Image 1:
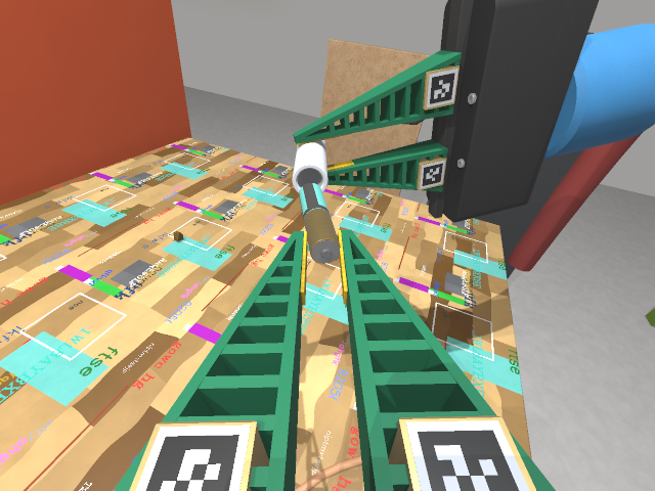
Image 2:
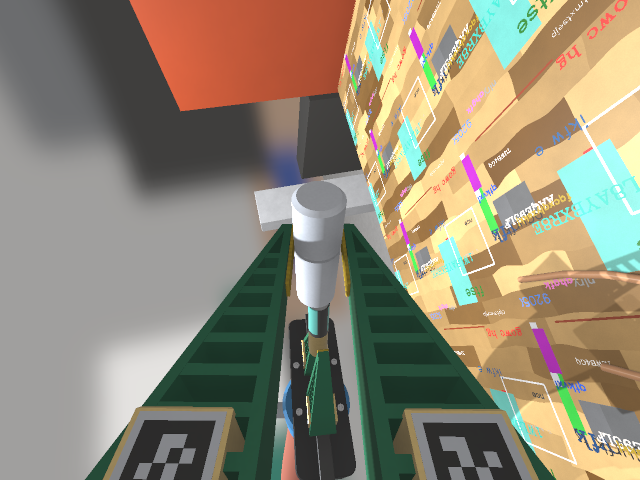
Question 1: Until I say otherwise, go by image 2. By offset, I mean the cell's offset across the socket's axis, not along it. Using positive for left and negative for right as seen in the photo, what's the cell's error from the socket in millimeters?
-1.6 mm

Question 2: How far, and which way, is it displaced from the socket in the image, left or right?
1.6 mm right

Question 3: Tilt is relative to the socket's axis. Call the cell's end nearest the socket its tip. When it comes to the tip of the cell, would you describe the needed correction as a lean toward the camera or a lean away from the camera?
Toward
